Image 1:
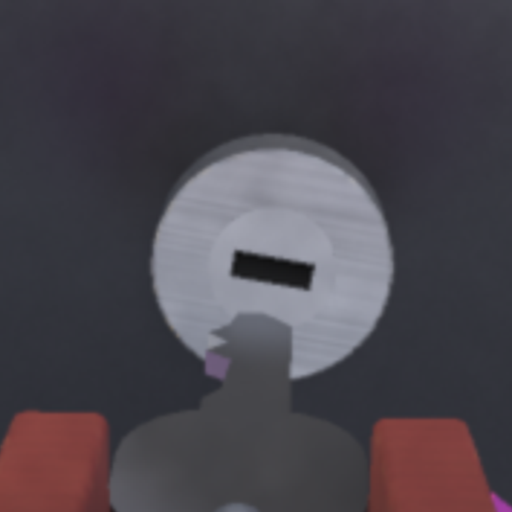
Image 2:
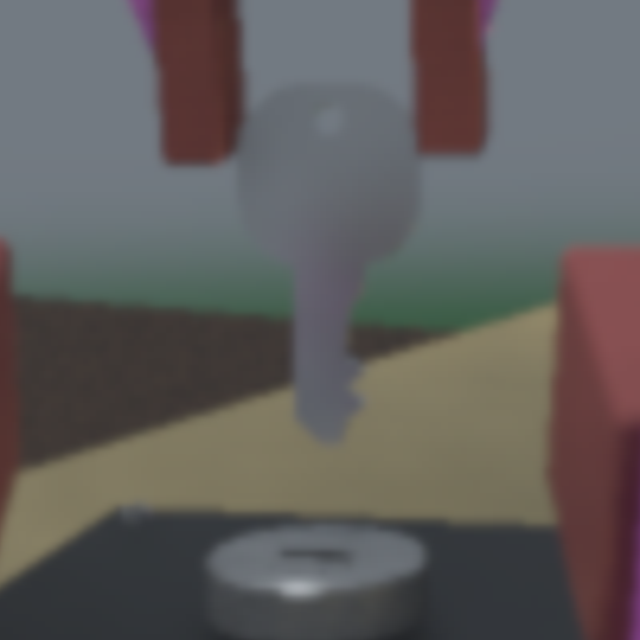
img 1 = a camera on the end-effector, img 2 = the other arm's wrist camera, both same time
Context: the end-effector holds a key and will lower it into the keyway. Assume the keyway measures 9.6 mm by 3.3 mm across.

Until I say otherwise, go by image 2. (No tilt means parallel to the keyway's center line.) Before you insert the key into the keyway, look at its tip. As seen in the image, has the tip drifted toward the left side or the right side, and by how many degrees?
The left side, 2 degrees

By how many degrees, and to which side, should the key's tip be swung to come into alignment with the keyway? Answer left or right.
2 degrees, right

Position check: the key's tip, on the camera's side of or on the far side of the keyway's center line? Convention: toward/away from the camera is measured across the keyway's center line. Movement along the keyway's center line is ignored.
far side

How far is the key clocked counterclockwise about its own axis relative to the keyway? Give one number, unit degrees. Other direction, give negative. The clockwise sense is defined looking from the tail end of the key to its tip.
9

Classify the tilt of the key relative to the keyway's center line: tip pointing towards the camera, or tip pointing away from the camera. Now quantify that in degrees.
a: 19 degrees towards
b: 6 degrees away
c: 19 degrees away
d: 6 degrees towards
d

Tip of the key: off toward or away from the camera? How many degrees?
Toward, 6°
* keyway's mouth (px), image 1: (272, 270)
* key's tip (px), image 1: (250, 323)
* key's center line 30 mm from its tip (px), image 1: (241, 469)
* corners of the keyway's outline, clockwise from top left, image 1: (234, 249), (315, 264), (310, 291), (229, 276)
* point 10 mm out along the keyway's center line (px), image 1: (272, 299)
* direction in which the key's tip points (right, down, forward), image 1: [0.02, -0.53, 0.85]
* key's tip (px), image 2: (331, 442)
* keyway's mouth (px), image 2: (316, 554)
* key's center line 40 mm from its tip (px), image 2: (329, 123)
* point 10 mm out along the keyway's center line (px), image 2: (313, 478)
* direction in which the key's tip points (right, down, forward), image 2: [0.01, 1.00, 0.07]
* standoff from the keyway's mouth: 14.4 mm
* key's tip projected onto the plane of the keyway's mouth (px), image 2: (336, 552)
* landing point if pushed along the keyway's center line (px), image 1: (251, 280)
